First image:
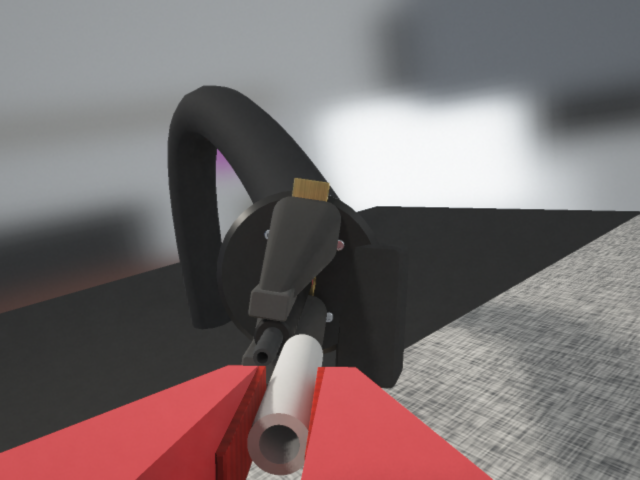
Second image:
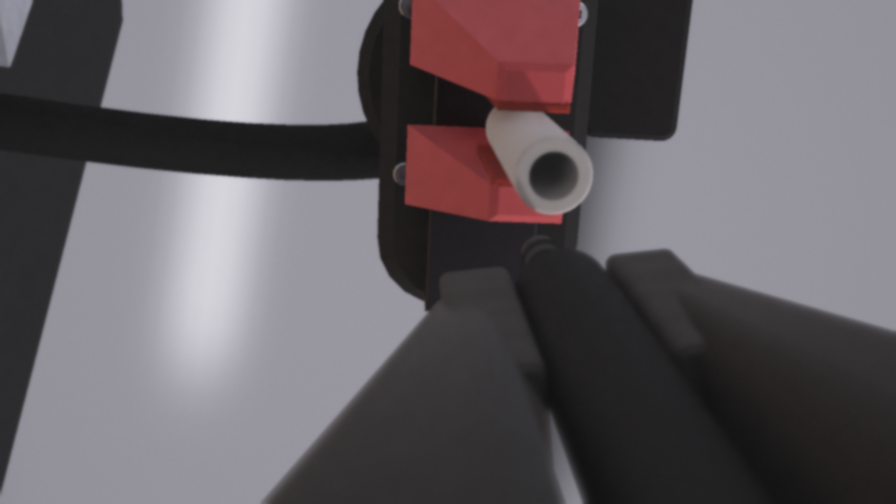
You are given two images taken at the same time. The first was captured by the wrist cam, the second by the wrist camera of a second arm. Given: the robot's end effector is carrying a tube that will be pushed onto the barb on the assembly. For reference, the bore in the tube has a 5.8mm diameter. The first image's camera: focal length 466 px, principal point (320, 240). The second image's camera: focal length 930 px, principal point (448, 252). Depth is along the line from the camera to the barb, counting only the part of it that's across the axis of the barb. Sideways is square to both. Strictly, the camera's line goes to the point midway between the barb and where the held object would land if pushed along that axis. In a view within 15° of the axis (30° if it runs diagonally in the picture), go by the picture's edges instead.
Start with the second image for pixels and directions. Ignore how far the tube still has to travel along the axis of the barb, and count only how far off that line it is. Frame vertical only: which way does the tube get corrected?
Toward the bottom
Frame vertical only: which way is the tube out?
Toward the top
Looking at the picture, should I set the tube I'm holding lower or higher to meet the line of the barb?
lower
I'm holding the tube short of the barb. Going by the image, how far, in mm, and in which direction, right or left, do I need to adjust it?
1.5 mm, left
